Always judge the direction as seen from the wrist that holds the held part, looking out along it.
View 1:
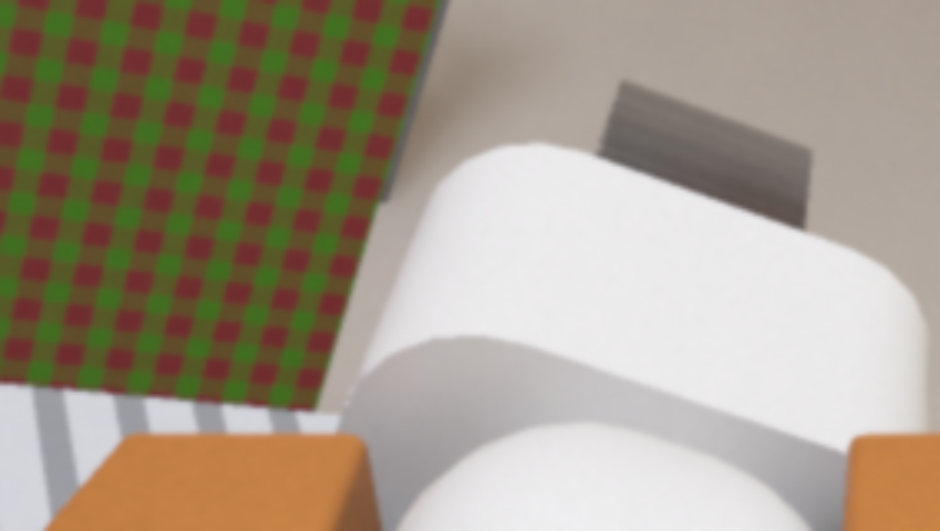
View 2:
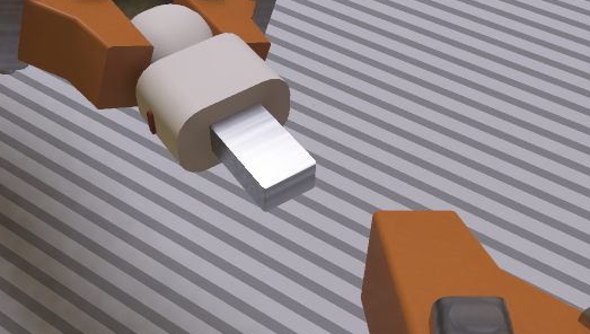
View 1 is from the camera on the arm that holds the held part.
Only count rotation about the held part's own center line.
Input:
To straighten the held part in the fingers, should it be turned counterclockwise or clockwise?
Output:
counterclockwise
